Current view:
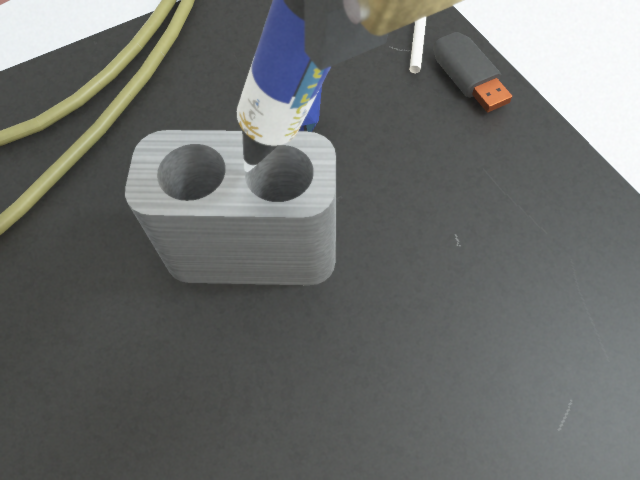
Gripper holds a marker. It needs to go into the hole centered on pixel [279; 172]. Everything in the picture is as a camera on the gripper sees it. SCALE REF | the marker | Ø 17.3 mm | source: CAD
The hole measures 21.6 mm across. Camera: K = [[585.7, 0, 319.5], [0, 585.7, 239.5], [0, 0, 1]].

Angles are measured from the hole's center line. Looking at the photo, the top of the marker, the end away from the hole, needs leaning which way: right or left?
left
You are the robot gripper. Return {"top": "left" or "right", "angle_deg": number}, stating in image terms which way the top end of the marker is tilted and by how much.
{"top": "right", "angle_deg": 19}
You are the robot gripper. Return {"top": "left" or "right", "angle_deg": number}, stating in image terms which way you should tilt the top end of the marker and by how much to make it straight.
{"top": "left", "angle_deg": 19}
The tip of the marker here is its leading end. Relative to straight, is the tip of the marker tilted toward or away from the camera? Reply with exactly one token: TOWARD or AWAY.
AWAY
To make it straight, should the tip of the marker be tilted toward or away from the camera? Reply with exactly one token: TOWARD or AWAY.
TOWARD
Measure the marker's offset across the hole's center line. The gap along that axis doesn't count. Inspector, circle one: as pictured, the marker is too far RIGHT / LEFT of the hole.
Left
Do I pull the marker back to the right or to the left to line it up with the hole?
right
